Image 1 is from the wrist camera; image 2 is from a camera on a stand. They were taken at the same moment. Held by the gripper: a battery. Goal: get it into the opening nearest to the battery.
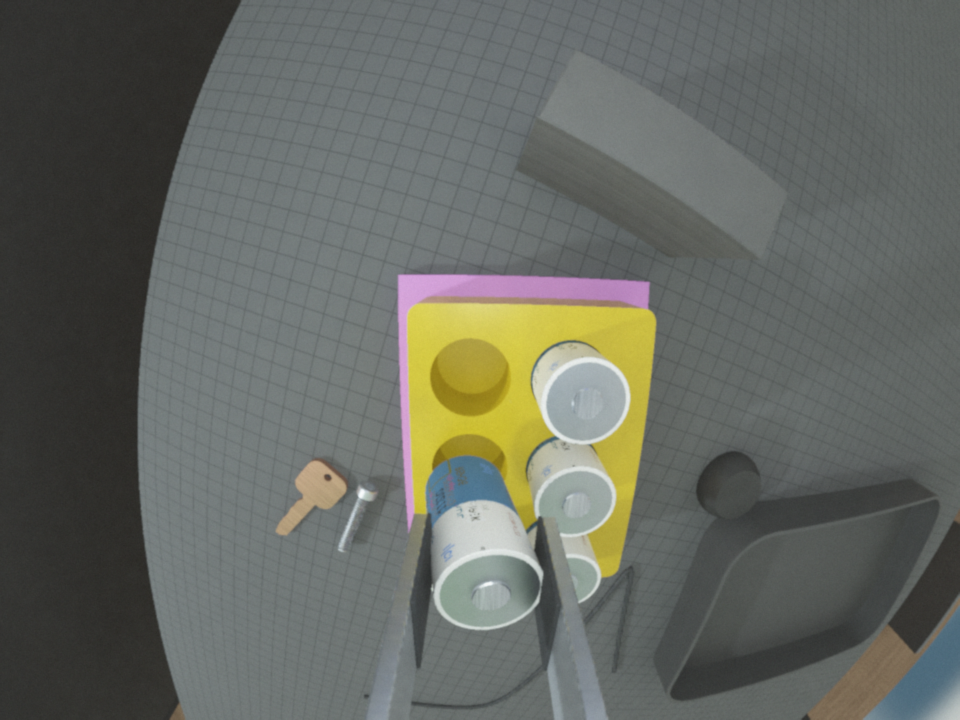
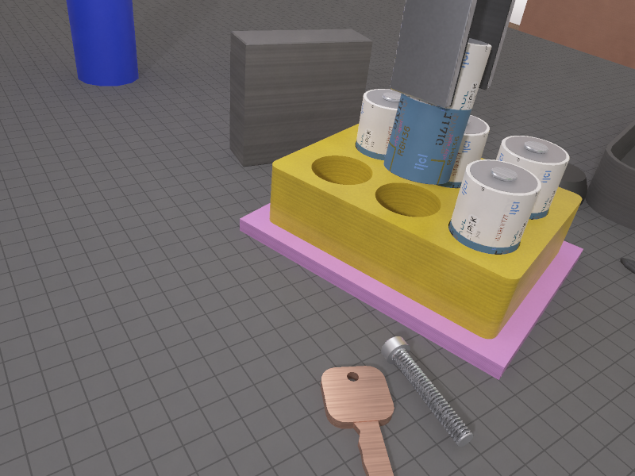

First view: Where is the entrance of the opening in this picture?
(469, 468)
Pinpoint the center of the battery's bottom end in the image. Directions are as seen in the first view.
(464, 490)
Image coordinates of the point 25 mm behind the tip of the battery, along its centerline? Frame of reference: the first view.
(475, 533)
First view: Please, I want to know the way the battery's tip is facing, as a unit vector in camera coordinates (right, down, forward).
[-0.15, -0.21, 0.97]
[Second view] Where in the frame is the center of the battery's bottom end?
(416, 171)
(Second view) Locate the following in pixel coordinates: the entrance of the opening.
(408, 199)
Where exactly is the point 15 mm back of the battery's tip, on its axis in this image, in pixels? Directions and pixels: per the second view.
(426, 134)
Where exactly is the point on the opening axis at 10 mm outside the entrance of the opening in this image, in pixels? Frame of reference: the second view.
(413, 177)
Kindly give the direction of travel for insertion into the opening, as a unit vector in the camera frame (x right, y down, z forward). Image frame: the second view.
[-0.10, 0.82, 0.57]
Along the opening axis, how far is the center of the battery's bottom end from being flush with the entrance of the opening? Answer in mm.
13.5 mm
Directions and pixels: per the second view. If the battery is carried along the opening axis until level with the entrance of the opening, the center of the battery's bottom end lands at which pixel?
(409, 201)
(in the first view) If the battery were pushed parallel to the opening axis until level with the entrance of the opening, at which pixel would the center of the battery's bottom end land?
(466, 471)
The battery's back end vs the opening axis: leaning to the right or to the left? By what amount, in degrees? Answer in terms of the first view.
right, 8.5 degrees
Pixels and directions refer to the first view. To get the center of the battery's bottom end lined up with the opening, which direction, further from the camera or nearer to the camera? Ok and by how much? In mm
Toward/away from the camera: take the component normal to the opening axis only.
nearer, 1.3 mm
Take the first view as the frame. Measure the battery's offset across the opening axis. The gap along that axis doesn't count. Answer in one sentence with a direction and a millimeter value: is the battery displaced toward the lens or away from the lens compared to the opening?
It is displaced 1.3 mm away from the lens.
